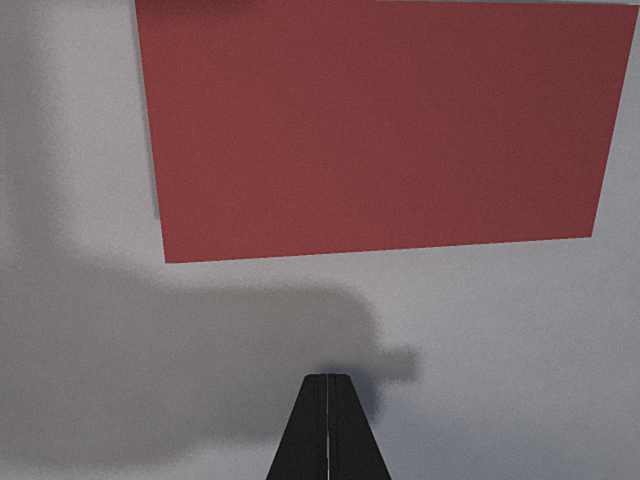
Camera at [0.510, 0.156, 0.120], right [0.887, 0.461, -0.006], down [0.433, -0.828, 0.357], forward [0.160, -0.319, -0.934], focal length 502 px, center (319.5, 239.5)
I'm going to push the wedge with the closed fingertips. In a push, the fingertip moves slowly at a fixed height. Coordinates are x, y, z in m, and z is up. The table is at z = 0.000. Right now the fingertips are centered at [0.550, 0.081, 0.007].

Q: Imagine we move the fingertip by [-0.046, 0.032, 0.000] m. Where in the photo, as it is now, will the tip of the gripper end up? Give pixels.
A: [220, 205]

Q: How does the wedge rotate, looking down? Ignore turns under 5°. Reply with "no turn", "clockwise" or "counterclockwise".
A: clockwise
